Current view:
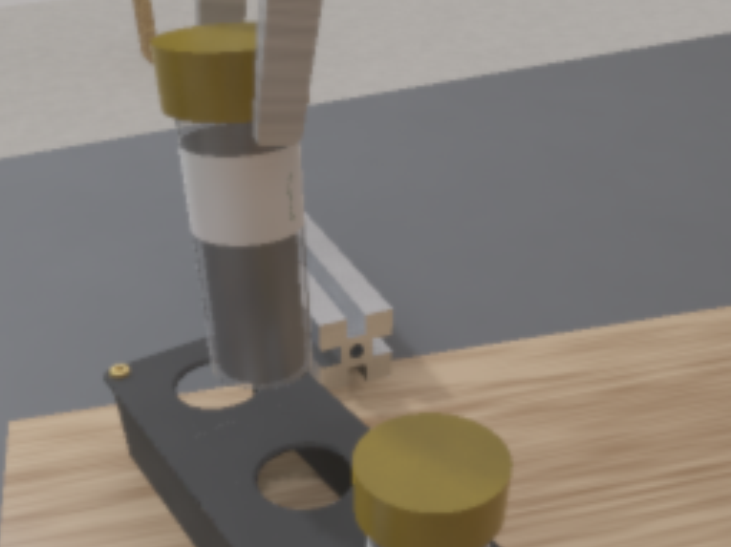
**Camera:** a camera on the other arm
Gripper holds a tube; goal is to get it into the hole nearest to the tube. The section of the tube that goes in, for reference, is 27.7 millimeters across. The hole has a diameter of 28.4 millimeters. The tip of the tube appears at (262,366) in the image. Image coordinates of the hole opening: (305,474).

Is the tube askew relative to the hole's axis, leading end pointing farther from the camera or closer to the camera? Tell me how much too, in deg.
4 deg closer
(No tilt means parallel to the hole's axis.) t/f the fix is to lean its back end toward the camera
true
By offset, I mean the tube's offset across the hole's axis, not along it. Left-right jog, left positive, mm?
-9.1 mm
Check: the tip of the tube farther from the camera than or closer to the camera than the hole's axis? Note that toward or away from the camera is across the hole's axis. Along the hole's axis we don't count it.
Farther
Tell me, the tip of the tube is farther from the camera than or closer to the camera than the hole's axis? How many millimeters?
12.2 mm farther
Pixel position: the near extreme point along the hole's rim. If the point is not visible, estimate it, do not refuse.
(309,506)
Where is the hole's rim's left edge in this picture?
(256,478)
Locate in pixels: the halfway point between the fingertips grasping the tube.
(246,117)
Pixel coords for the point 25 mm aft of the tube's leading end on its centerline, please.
(253,279)
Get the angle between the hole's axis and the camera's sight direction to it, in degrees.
50
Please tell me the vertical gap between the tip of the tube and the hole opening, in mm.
29.6
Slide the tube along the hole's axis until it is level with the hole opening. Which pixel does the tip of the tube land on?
(272,450)
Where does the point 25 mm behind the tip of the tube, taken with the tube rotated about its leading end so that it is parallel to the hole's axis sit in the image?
(253,282)
